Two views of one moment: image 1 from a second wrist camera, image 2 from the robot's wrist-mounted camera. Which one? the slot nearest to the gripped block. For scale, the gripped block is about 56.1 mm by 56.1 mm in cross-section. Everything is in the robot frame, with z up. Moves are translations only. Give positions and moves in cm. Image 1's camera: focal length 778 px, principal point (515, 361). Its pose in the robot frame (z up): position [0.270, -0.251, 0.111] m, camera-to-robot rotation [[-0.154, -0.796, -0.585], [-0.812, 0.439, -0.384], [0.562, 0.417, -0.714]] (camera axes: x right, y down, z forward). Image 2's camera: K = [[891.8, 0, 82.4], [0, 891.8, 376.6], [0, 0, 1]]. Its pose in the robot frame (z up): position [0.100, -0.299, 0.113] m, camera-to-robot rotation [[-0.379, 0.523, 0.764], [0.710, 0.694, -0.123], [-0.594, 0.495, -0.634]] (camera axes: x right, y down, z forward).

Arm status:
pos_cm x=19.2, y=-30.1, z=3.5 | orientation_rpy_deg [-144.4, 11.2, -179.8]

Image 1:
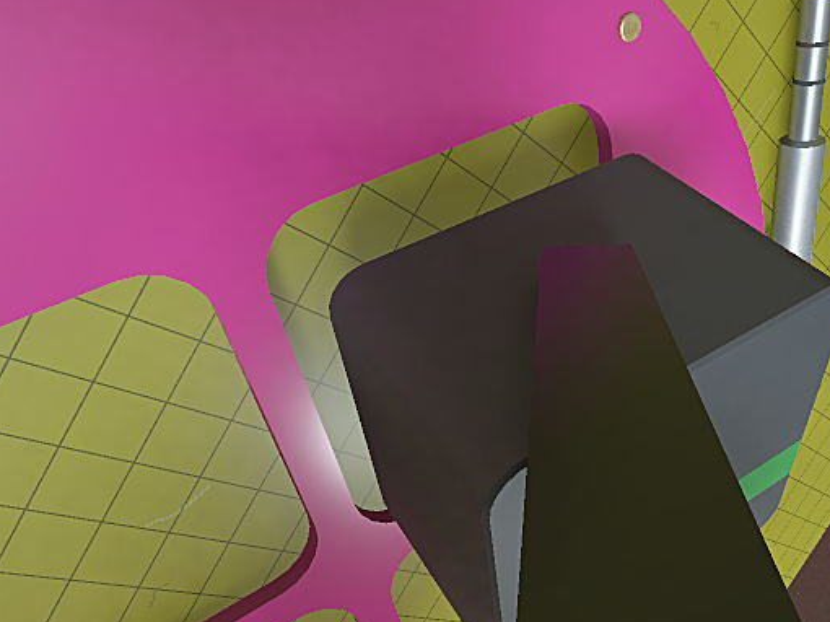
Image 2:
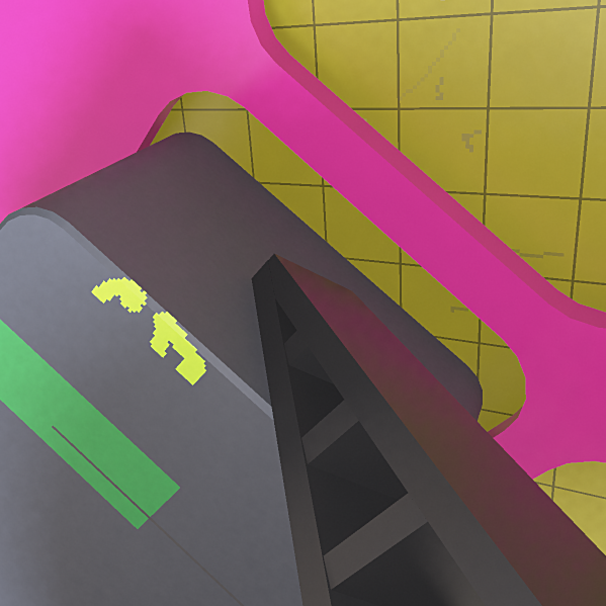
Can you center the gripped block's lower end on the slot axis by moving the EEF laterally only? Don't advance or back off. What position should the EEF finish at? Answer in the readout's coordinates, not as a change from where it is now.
x=19.2, y=-30.1, z=3.5

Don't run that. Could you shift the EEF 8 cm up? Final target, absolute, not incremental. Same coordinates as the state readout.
x=19.2, y=-30.1, z=11.5
